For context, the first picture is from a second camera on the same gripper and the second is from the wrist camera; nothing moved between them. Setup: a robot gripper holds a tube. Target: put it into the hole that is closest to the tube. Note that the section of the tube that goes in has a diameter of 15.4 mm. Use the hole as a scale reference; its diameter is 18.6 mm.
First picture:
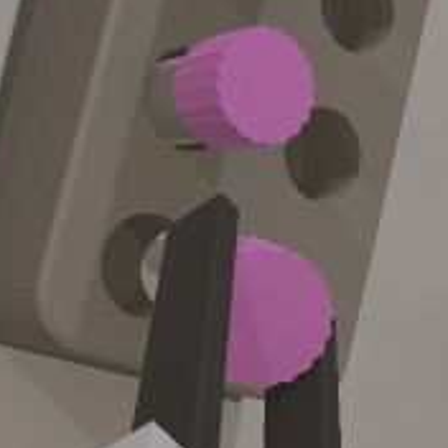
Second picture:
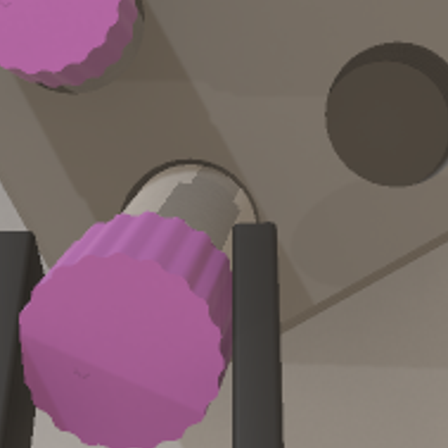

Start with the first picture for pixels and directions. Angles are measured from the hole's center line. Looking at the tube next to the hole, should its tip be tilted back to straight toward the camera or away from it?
Its tip should be tilted back toward the camera.
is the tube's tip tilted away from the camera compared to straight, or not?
yes
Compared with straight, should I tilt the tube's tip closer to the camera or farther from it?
Closer to the camera.
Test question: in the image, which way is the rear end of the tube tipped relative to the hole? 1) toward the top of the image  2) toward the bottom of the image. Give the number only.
2
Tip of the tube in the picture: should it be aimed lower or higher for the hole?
lower
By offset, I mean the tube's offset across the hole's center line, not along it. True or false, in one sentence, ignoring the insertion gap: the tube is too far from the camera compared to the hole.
True, it is too far from the camera.
